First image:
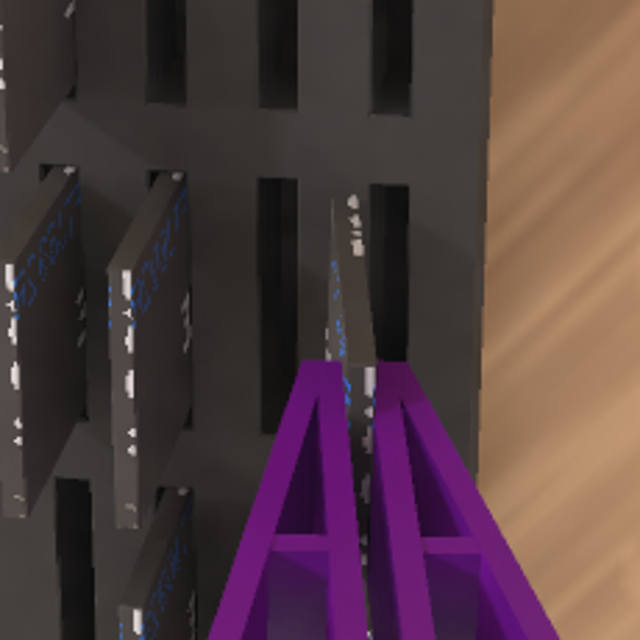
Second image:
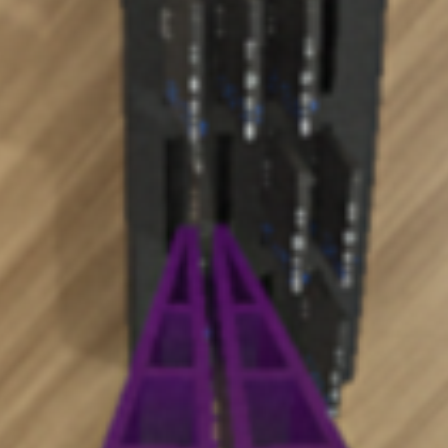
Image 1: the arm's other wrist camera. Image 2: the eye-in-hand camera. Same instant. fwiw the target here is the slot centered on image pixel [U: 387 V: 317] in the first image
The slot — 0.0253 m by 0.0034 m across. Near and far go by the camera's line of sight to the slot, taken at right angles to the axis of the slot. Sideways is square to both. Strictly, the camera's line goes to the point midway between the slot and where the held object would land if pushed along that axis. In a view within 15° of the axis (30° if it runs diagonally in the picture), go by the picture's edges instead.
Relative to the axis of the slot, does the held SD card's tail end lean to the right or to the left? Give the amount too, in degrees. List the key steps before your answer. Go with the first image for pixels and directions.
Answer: Leading end at (339, 320)
30 mm back along its center line: (355, 494)
If it were straight, that would be at (287, 490)
The difference has a component of 66.7 px to the right
At about 13.28 px/mm, that's 66.7 / 13.28 = 5.0 mm
Its tail end leans asin(5.0 / 30) = 10° that way, so its leading end points to the left
Answer: 10° right

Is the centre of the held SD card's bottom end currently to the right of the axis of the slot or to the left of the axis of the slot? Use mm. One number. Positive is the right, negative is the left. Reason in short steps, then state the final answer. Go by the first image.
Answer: Leading end at (339, 320), slot at (387, 317)
Gap along the axis ≈ 1.8 mm
Pushed straight in, it lands at (342, 311)
Its miss has a component of 45.0 px to the left
Scale that way ≈ 11.33 px/mm
Offset = 45.0 / 11.33 = 4.0 mm
Answer: -4.0

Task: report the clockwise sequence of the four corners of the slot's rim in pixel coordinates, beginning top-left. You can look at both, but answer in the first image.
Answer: (369, 184), (408, 186), (403, 445), (366, 442)

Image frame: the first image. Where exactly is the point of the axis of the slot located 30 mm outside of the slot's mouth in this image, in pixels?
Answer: (343, 486)

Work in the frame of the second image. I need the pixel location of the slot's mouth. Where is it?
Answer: (174, 198)

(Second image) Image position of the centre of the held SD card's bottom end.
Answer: (196, 202)

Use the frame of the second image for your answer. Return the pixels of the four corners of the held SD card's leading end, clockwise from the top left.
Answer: (193, 144), (204, 144), (199, 257), (189, 257)

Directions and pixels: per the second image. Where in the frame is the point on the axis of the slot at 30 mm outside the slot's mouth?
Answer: (208, 274)

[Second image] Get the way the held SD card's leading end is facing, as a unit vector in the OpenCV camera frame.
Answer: [0.02, -0.36, 0.93]

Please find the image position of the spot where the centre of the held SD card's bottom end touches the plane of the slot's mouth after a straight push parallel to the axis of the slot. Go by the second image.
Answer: (194, 198)
